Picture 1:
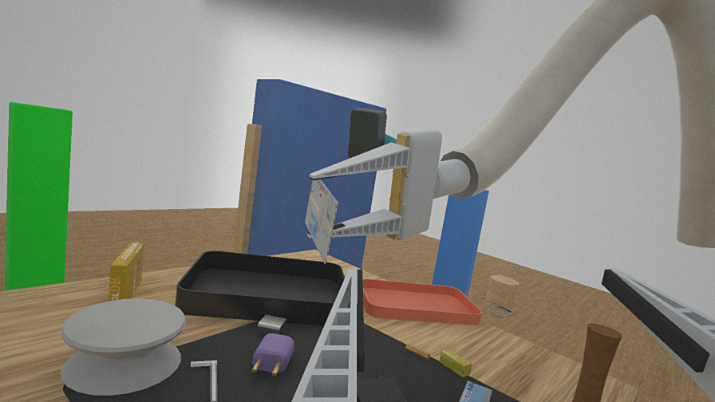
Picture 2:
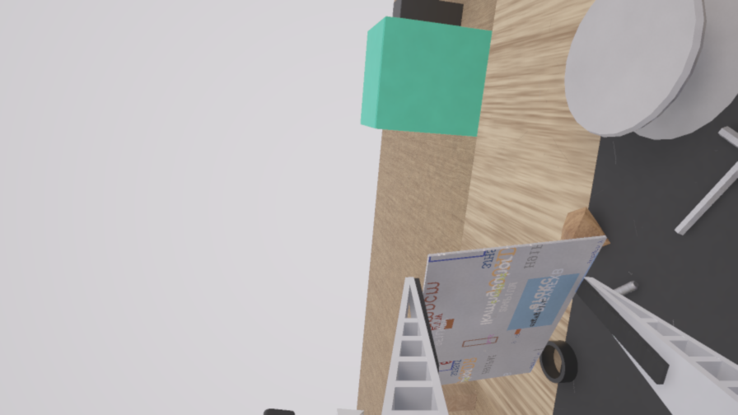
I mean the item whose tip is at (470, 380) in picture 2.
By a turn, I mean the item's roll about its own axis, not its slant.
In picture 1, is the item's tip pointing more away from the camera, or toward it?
toward

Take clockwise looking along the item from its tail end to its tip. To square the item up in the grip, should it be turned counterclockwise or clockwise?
clockwise

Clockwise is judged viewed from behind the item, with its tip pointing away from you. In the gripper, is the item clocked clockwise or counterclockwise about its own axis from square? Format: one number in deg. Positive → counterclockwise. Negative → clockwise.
7.9

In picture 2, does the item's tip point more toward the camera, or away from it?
away
